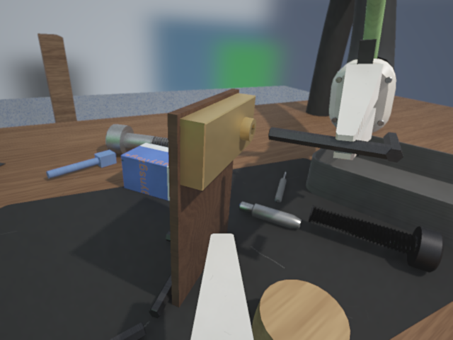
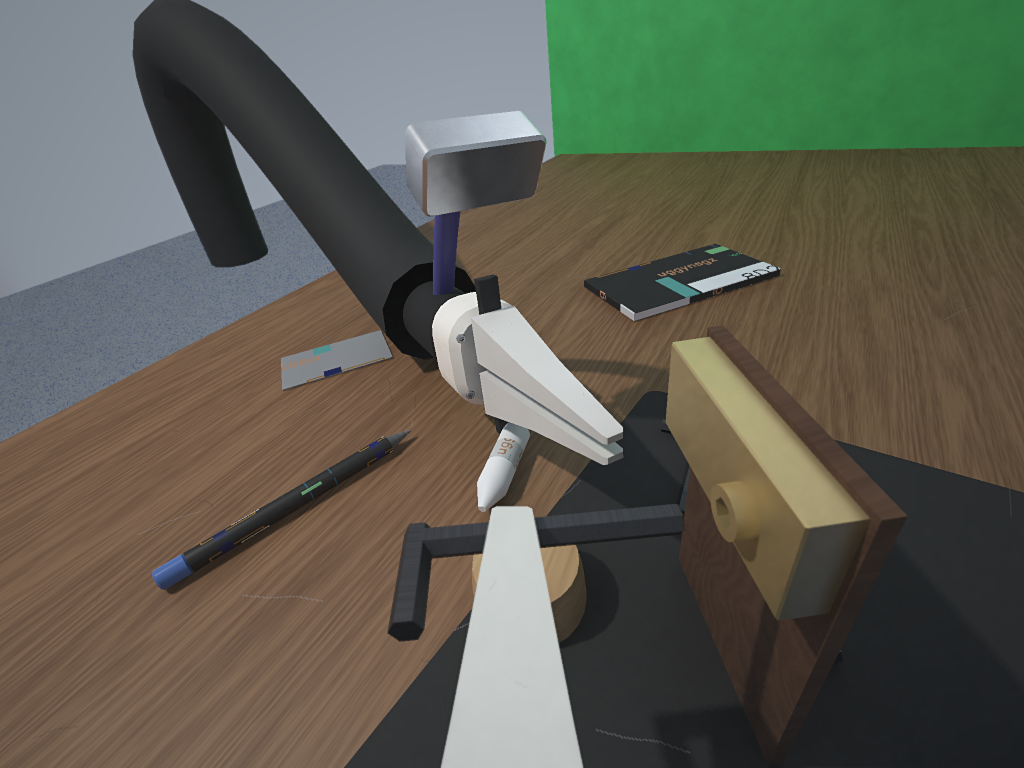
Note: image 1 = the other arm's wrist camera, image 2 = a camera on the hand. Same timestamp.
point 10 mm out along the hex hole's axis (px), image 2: (681, 519)
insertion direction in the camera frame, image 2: [0.99, -0.14, 0.01]
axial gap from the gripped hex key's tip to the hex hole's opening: 10.4 mm
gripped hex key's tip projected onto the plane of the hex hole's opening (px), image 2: (722, 512)
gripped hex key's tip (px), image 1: (269, 133)
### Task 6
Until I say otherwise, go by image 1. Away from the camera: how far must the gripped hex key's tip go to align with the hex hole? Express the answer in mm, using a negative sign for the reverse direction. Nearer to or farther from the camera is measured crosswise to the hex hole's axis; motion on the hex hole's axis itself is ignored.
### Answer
0.1
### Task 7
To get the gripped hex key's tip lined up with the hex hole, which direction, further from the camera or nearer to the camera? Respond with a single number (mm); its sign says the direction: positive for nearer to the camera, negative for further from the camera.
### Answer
-0.1
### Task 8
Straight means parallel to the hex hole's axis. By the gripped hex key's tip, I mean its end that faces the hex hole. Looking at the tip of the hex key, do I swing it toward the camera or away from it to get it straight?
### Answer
Toward
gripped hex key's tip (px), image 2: (679, 519)
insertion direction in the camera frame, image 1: [-0.92, -0.22, 0.33]
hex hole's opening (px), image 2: (722, 512)
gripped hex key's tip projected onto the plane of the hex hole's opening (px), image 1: (252, 130)
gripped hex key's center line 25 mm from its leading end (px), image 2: (576, 529)
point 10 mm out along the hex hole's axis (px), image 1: (269, 133)
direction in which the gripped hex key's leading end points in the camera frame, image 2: [1.00, -0.10, 0.00]
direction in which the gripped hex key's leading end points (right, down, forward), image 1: [-0.91, -0.20, 0.37]
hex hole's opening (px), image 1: (252, 130)
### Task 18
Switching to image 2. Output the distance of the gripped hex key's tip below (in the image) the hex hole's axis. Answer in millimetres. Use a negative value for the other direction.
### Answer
-0.1
